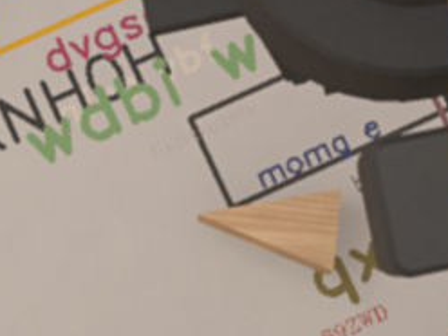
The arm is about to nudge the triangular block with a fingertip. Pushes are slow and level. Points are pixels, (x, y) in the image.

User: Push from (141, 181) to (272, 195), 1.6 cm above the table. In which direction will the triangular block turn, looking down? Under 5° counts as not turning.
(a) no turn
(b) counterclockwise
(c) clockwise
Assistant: a
